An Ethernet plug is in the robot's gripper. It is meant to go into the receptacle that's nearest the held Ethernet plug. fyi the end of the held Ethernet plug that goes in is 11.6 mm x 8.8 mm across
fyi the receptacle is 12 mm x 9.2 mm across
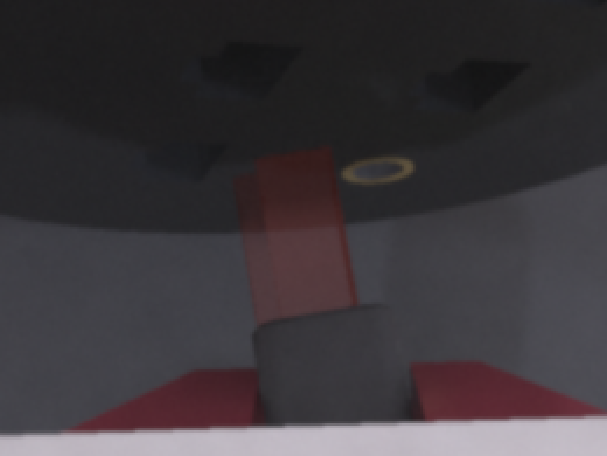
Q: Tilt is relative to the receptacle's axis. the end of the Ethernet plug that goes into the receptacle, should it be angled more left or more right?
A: right
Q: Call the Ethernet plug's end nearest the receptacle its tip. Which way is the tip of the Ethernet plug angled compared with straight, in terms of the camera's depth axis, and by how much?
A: Away from the camera, 2°
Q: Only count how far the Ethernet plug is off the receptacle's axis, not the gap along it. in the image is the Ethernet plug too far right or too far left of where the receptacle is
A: too far right
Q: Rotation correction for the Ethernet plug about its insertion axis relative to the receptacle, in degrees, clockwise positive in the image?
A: +21
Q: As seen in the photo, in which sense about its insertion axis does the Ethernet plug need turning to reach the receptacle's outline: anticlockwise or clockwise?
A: clockwise
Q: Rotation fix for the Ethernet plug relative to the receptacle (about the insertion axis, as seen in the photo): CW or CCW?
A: CW
